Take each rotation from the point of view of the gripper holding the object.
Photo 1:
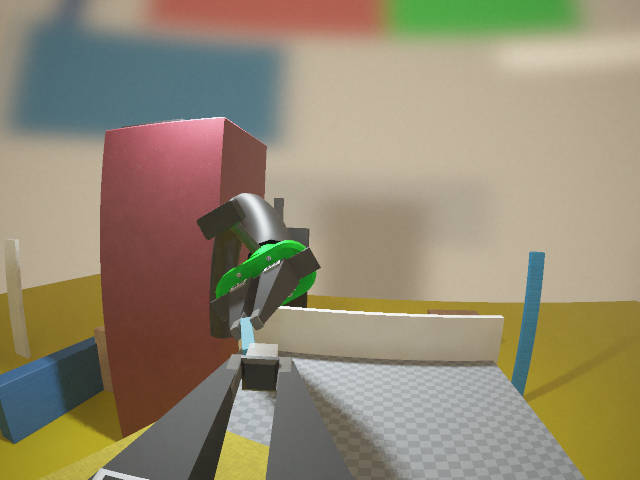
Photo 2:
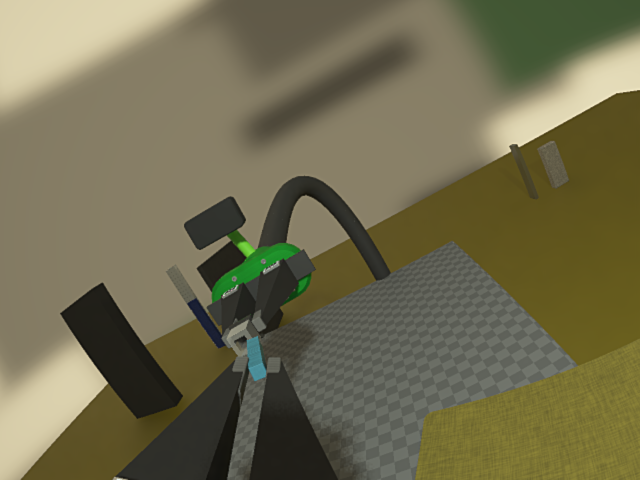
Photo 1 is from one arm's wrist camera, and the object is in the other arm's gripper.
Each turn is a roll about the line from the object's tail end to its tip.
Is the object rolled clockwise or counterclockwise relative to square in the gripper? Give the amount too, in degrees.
22 degrees counterclockwise

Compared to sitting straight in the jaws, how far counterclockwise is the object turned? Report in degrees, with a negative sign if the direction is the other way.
+22
